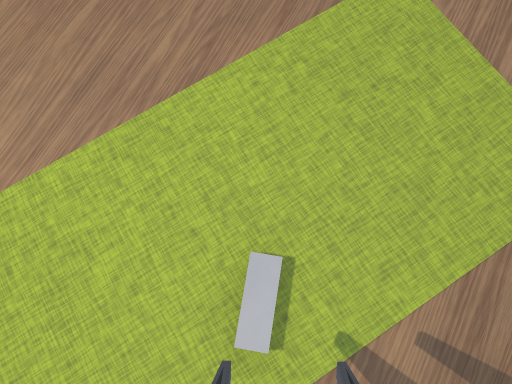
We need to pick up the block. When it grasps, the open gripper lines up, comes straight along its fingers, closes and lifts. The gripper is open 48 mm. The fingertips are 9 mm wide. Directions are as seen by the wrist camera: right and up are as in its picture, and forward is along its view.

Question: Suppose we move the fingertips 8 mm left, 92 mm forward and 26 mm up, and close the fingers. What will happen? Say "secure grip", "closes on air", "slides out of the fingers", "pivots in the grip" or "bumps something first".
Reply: secure grip

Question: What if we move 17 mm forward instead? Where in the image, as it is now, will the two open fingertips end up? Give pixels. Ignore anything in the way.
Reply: (233, 350) and (328, 351)
